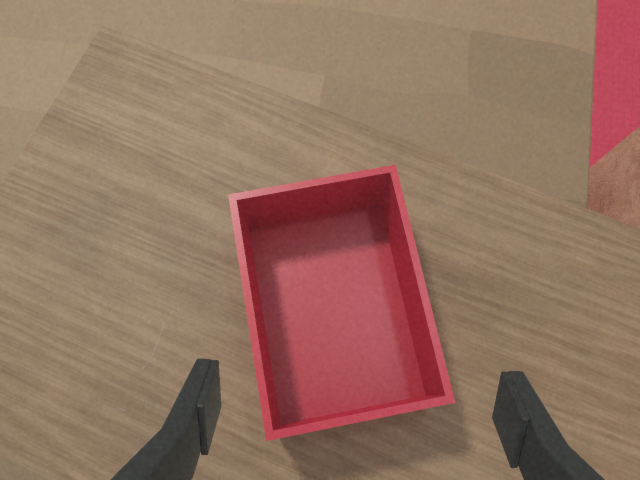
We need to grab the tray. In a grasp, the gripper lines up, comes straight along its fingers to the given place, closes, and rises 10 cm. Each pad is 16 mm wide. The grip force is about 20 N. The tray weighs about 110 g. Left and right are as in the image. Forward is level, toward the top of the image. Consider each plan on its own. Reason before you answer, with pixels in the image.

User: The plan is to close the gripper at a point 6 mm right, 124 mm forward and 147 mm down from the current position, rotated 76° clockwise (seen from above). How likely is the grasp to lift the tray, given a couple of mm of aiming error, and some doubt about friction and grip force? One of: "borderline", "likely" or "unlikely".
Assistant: Open fingertips: (335, 122) and (361, 237)
Their height above the table: 28 mm
Way in: clear.
The fingers overlap it by 42 mm from their tips.
Width at the pads: 3 mm
Once gripped, the pads press on it head-on.
Weight: about 110 g
Center of mass: (334, 303)
The pads can hold that.
Answer: likely

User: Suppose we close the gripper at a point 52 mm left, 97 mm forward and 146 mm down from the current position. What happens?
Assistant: Open fingertips: (185, 217) and (314, 222)
Their height above the table: 29 mm
Way in: clear.
The fingers overlap it by 38 mm from their tips.
Width at the pads: 11 mm
Once gripped, the pads press on it head-on.
Weight: about 110 g
Center of mass: (334, 303)
The pads can hold that.
Answer: It's held firmly, and lifts cleanly.

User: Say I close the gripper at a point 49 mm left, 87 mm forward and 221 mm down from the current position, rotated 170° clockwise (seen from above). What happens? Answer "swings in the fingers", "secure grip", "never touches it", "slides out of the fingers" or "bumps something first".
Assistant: Open fingertips: (214, 273) and (319, 258)
Their height above the table: -46 mm
Way in: a finger hits the table at (190, 188).
Answer: bumps something first

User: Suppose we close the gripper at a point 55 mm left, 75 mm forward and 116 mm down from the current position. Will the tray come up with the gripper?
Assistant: Open fingertips: (163, 239) and (308, 244)
Their height above the table: 59 mm
Way in: clear.
The fingers overlap it by 1 mm from their tips.
They meet a corner or a slope.
That's too steep for friction to hold.
Answer: No.

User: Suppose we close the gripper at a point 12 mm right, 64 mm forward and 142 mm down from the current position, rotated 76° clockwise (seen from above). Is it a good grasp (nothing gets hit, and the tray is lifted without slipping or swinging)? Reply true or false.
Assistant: Open fingertips: (346, 210) and (375, 339)
Their height above the table: 33 mm
Way in: a finger hits the tray at (294, 189).
Answer: false
